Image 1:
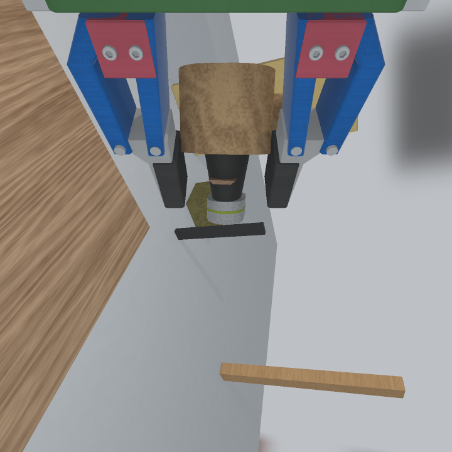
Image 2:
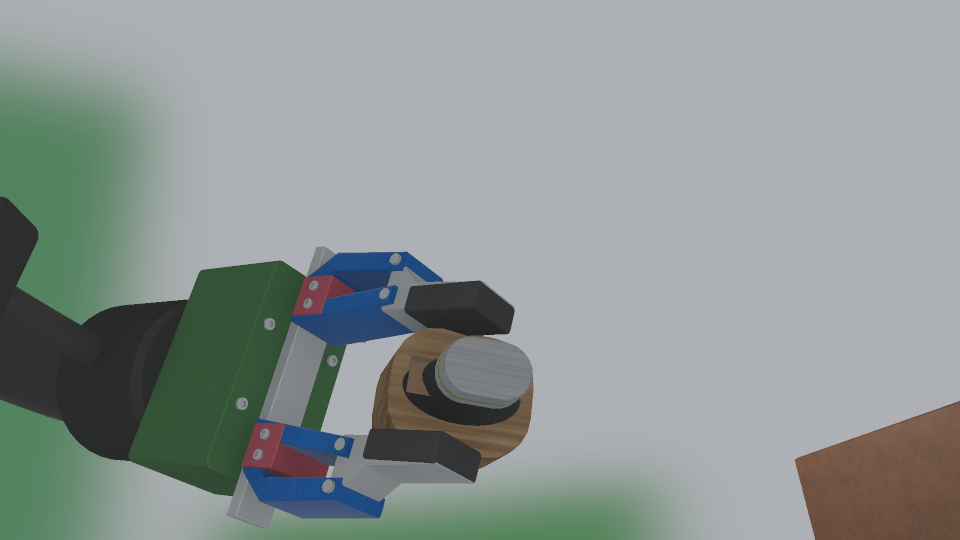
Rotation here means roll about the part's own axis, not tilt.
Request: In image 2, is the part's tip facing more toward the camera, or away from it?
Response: toward

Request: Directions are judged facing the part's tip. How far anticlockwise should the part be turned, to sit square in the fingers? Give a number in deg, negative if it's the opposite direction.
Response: -7

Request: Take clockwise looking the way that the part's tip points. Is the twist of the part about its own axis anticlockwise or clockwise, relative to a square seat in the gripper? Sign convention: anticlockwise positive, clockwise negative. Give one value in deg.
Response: -7
